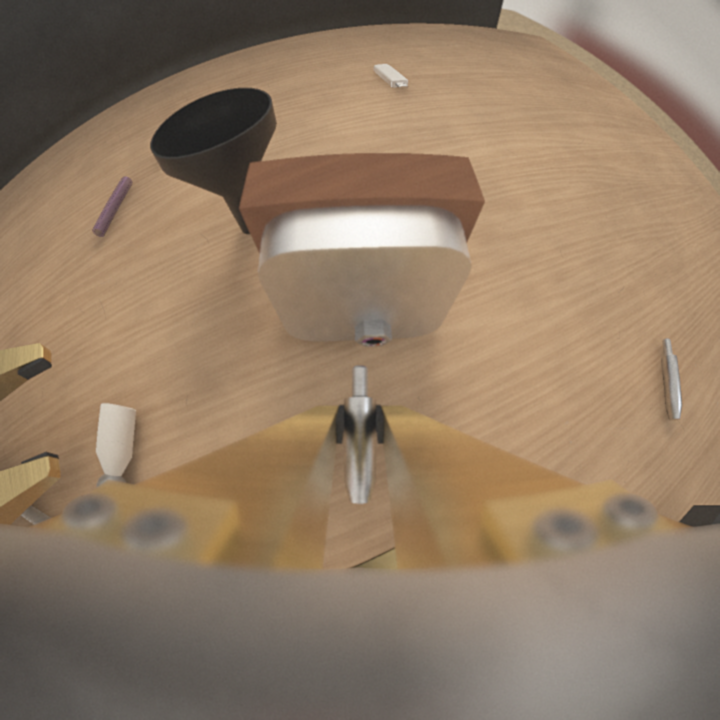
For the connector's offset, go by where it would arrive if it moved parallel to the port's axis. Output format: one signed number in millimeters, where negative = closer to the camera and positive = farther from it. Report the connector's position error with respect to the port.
-2.5

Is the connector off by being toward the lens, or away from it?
Toward the lens, 2.5 mm.

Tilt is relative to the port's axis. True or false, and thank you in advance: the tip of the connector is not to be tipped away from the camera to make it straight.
False

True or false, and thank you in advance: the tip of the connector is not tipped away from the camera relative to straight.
True

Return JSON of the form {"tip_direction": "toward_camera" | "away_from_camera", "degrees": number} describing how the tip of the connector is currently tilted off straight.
{"tip_direction": "toward_camera", "degrees": 4.5}

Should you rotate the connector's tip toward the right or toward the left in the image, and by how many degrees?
Toward the left, 2.7°

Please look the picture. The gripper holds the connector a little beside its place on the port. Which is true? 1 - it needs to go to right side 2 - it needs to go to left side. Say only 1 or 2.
1

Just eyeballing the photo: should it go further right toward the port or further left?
It should go further right.

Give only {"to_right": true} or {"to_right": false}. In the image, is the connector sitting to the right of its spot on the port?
{"to_right": false}
